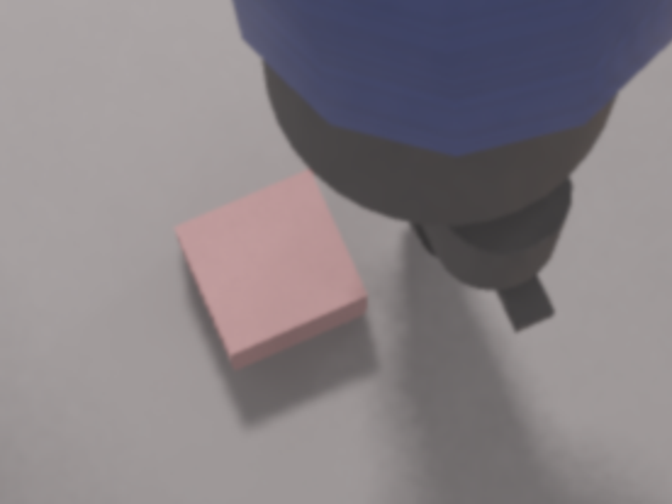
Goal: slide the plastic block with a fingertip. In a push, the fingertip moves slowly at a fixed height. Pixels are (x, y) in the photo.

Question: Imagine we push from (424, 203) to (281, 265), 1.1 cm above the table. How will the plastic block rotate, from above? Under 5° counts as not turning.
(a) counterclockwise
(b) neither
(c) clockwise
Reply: b
